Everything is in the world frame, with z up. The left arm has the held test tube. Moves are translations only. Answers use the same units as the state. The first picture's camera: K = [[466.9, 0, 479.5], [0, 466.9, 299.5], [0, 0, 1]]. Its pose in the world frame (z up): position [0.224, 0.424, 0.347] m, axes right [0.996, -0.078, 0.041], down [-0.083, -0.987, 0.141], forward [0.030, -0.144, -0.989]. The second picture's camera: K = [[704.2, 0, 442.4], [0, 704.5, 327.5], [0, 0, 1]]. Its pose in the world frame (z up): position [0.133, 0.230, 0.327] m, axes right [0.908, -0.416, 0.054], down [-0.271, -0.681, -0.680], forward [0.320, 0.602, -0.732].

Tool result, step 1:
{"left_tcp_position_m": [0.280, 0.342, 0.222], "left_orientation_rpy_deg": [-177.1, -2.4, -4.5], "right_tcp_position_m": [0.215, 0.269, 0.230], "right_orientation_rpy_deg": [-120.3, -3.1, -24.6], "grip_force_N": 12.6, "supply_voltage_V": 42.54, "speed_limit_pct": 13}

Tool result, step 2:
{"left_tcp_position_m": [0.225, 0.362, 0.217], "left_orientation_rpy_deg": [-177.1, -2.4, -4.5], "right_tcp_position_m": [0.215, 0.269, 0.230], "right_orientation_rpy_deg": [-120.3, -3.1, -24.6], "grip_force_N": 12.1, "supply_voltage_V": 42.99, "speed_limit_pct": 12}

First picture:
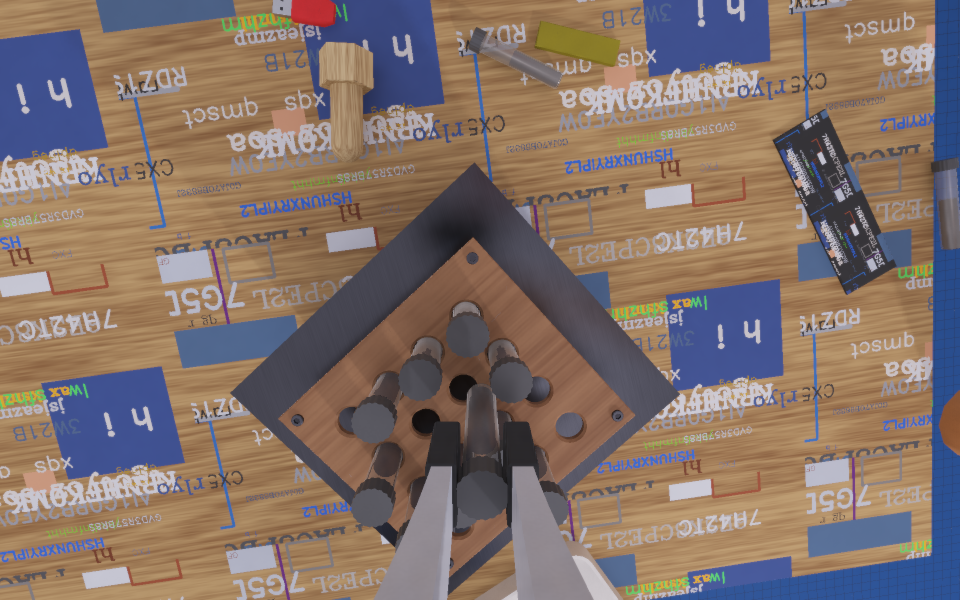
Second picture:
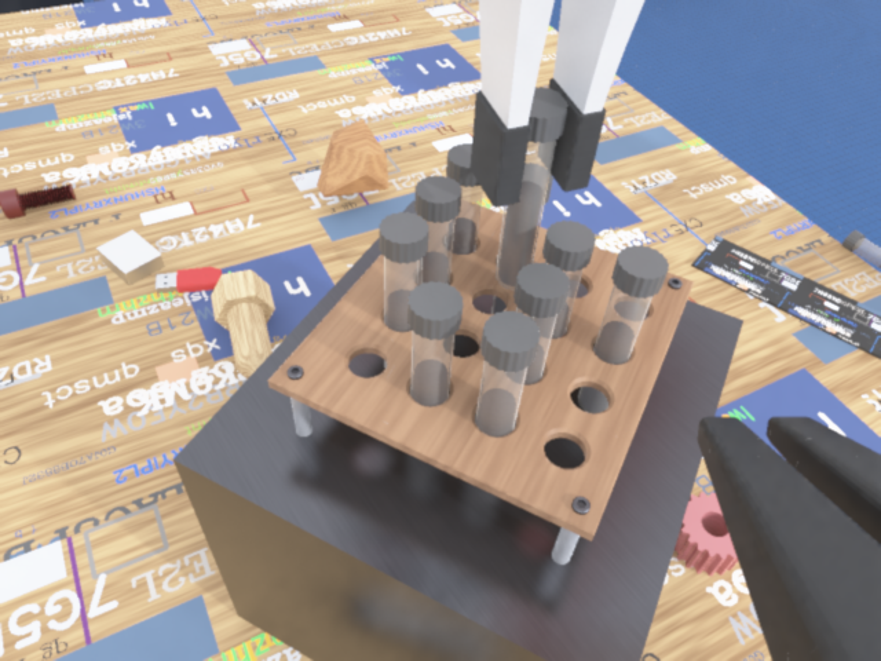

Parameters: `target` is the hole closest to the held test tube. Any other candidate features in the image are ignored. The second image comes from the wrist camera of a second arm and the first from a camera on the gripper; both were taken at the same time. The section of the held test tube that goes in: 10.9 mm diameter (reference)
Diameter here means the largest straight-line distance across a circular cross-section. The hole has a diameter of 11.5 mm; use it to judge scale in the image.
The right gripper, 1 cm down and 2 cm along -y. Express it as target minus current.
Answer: [0.000, -0.020, -0.010]

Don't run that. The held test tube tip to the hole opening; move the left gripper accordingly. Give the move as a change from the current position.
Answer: [-0.007, 0.001, -0.008]

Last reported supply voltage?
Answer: 42.99 V
